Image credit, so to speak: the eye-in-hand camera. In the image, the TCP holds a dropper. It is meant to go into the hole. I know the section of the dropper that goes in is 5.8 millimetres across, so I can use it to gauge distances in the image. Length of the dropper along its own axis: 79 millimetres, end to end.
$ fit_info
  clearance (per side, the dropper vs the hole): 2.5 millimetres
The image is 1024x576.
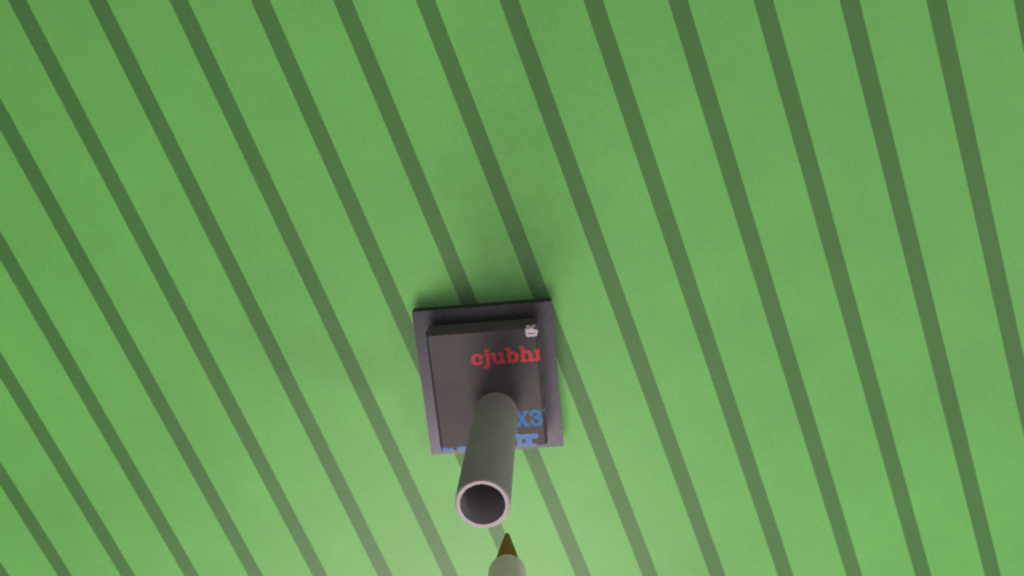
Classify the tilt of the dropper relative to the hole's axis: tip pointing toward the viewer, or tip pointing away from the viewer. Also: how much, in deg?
away, 20.2°
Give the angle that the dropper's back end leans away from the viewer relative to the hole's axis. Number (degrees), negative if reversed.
-20.2
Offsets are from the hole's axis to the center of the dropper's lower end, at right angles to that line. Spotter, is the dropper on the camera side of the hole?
No
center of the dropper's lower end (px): (507, 535)
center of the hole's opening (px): (482, 504)
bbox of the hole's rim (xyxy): [459, 484, 505, 524]
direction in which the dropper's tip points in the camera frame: [-0.01, 0.08, 1.00]
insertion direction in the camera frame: [0.03, -0.27, 0.96]
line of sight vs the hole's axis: 32.9°
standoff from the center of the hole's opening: 9.7 mm
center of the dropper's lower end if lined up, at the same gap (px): (478, 529)
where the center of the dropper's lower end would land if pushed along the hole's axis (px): (509, 510)
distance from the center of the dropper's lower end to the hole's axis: 6.4 mm
